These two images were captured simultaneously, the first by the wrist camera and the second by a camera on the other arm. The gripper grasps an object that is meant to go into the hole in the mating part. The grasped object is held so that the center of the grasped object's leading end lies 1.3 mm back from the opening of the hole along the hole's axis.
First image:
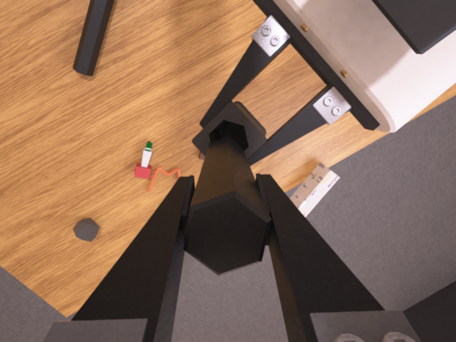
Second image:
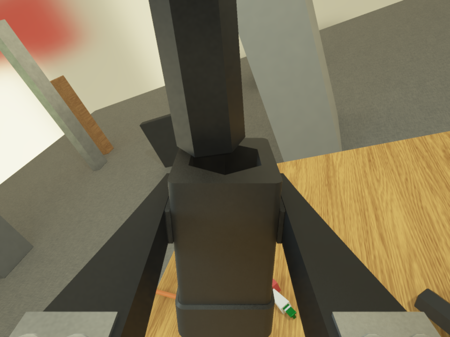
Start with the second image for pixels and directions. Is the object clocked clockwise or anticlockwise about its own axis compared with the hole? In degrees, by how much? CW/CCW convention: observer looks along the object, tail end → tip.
clockwise, 24°
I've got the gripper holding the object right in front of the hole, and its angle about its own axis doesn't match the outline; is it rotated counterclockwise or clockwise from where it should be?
It's rotated 24° clockwise from where it should be.
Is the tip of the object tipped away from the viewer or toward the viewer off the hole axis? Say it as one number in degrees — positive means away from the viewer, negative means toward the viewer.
4
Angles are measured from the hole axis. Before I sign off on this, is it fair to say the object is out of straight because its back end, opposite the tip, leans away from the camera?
No
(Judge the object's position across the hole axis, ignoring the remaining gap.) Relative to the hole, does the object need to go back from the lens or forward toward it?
Forward toward the lens, 8.1 mm.
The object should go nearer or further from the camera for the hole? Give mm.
Nearer, 8.1 mm.
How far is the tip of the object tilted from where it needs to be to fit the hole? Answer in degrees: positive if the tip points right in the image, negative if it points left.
+6°
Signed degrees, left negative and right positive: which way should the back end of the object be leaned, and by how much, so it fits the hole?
+6°
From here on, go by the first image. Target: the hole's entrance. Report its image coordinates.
[228, 140]
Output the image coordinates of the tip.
[224, 154]
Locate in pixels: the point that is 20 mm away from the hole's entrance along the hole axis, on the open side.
[225, 144]
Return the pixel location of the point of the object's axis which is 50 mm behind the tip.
[225, 174]
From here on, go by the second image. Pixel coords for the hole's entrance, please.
[225, 156]
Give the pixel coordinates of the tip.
[211, 144]
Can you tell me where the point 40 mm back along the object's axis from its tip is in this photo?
[195, 20]
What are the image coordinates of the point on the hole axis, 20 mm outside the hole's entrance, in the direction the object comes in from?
[225, 96]
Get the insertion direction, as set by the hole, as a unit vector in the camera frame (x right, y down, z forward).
[0.00, 0.90, 0.44]
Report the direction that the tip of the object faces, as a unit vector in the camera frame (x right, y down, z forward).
[0.09, 0.86, 0.50]
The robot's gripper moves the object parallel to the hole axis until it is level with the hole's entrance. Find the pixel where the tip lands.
[211, 147]
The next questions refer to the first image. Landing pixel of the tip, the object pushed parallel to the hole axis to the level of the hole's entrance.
[224, 154]
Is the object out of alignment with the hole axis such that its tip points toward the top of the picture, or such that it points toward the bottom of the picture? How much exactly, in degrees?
up, 1°
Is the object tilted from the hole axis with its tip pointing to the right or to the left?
left
